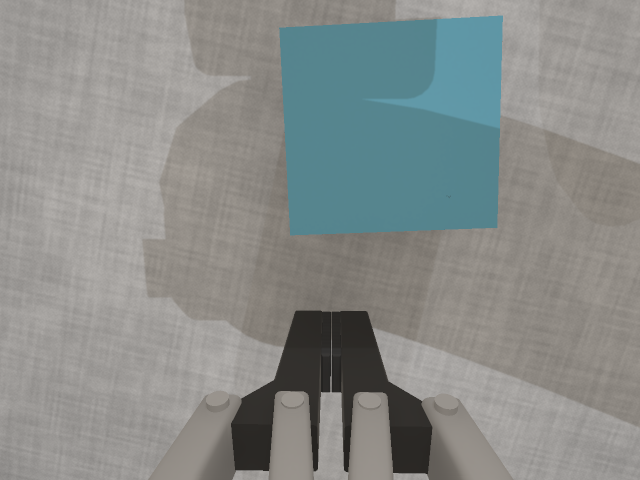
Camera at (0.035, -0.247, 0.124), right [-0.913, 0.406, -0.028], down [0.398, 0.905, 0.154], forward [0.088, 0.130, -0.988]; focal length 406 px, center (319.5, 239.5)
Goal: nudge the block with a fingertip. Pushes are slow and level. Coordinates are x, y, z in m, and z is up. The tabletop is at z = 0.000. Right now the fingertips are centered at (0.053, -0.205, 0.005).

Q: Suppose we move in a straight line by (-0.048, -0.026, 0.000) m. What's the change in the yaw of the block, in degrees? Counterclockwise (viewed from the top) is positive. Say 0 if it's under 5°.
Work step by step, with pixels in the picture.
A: The push goes from (331, 327) to (445, 185).
In the picture, it goes mostly up.
The center of mass is at (380, 139). Projected to the push's height, it's at (374, 143).
The push's line passes right of the center of mass.
Pushing up, right of the center of mass, turns it counterclockwise.
Answer: 24

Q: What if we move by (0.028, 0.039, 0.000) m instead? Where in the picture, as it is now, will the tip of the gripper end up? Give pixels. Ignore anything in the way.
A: (300, 463)

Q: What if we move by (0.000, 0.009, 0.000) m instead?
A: (342, 352)
